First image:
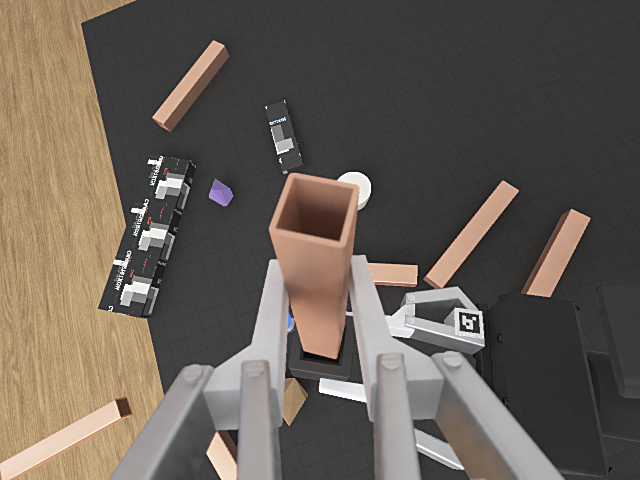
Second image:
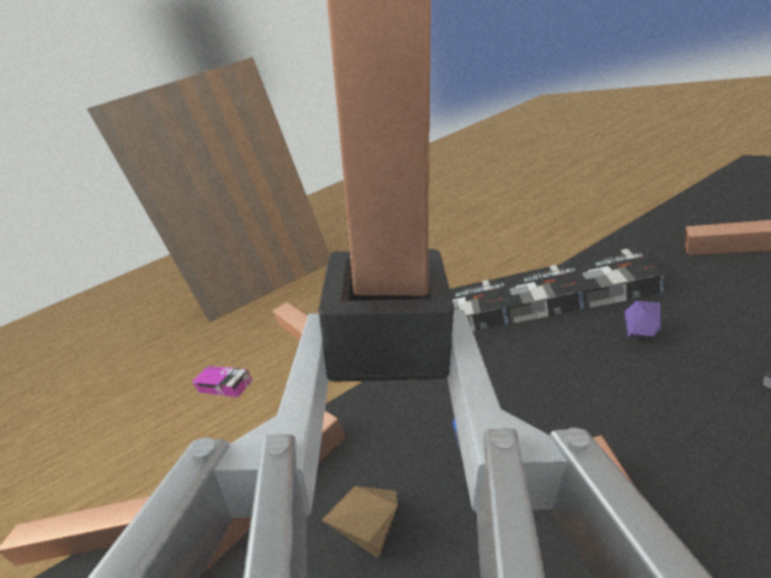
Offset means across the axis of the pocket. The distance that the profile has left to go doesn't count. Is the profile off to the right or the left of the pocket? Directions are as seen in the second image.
It's off to the right.
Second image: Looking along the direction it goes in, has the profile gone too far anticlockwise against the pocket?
No
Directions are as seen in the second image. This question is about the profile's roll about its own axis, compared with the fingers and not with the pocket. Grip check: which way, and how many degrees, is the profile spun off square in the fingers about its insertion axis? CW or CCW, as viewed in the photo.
CW 17°
